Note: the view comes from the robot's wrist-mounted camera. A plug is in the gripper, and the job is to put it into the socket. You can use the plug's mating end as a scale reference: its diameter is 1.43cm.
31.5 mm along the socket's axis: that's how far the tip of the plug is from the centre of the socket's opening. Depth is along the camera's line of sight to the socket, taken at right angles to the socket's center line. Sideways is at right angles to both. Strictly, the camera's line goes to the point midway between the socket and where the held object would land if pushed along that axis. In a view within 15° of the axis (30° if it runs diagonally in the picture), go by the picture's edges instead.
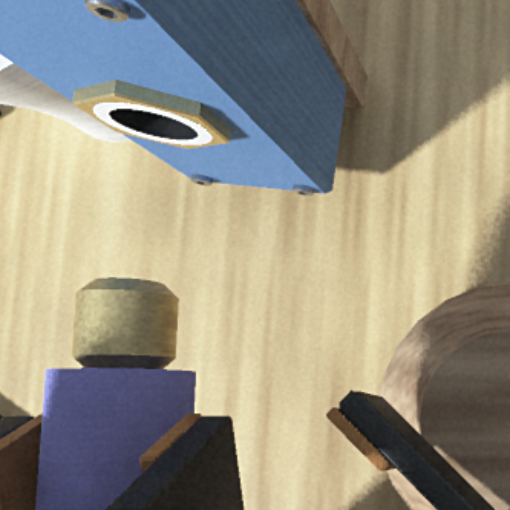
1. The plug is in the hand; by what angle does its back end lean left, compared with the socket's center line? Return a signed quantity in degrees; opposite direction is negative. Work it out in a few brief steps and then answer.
Tip at [129, 282]
30 mm back along its center line: [118, 474]
If it were straight, that would be at [98, 473]
The difference has a component of 19.6 px right
At about 7.46 px/mm, that's 19.6 / 7.46 = 2.6 mm
Its back end leans asin(2.6 / 30) = 5° that way, so its tip points left
So: -5
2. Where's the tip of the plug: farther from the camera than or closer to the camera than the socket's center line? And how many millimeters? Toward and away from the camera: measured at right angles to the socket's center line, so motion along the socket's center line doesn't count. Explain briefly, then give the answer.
Tip at [129, 282], socket at [154, 125]
Gap along the axis ≈ 31.5 mm
Pushed straight in, it lands at [161, 94]
Its miss has a component of 31.6 px closer to the camera
Scale that way ≈ 1.74 px/mm
Offset = 31.6 / 1.74 = 18.2 mm
So: 18.2 mm closer
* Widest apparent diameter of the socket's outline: 91 px
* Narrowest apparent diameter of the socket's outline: 23 px
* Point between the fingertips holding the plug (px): [131, 466]
